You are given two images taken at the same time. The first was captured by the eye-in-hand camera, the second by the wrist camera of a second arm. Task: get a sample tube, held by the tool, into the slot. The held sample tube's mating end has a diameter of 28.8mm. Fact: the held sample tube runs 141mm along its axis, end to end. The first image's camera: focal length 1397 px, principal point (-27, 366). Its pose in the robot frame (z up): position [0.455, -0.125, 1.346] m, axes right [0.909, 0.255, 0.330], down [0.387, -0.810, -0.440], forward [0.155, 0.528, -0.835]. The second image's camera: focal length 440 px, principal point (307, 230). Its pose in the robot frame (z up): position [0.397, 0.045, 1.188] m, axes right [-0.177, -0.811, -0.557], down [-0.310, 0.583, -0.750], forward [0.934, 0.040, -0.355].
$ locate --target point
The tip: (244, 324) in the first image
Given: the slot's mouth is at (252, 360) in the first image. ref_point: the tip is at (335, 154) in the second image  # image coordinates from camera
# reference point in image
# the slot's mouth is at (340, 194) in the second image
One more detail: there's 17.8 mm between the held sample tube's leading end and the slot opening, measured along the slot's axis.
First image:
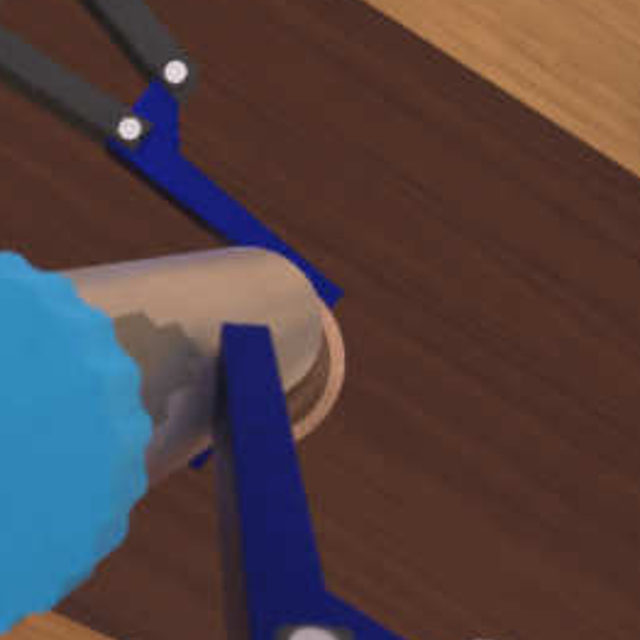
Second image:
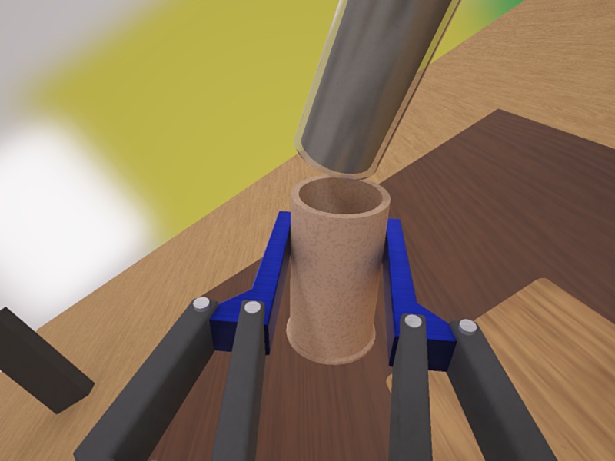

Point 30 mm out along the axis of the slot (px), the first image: (275, 360)
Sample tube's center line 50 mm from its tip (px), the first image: (176, 351)
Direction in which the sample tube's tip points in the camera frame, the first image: [0.38, -0.11, 0.92]
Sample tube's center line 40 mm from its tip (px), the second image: (385, 33)
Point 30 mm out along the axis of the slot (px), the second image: (346, 111)
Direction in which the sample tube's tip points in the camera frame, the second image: [-0.29, 0.70, 0.66]
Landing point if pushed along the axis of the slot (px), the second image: (332, 202)
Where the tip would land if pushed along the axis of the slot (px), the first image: (232, 327)
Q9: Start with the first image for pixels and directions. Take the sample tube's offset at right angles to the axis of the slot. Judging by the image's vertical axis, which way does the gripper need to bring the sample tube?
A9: Down
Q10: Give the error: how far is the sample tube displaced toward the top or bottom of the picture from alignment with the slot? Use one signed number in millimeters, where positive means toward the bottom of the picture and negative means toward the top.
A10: -7 mm
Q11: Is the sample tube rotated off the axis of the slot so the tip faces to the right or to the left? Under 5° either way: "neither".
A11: Right
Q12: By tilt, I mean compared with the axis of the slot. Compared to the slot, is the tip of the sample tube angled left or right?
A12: Right.
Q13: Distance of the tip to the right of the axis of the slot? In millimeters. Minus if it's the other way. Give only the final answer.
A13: -4
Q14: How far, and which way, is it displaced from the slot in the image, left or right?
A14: 4 mm left
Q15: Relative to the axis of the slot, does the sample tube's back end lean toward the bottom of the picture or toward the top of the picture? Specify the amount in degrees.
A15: Down, 6°
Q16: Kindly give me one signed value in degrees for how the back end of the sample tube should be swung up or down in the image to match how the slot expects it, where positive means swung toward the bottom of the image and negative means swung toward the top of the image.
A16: -6°
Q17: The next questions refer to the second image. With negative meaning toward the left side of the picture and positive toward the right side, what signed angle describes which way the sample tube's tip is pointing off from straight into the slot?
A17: -16°
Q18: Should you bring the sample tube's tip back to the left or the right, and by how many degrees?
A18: The right, 16°
